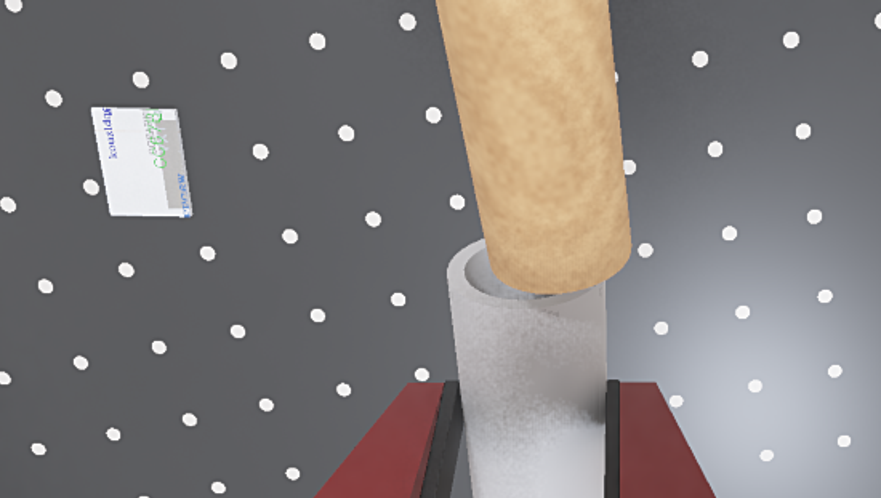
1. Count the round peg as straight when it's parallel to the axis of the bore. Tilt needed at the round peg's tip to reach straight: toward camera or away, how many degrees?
Toward, 4°
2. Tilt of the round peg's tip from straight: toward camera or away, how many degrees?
Away, 4°
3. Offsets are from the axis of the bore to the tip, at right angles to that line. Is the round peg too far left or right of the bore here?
right
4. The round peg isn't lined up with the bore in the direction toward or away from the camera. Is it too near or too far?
Too near
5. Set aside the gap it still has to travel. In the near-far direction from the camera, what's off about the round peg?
It's too near the camera.
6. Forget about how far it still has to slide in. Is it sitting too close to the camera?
Yes
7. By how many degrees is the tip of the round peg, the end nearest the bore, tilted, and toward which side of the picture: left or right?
5° to the right
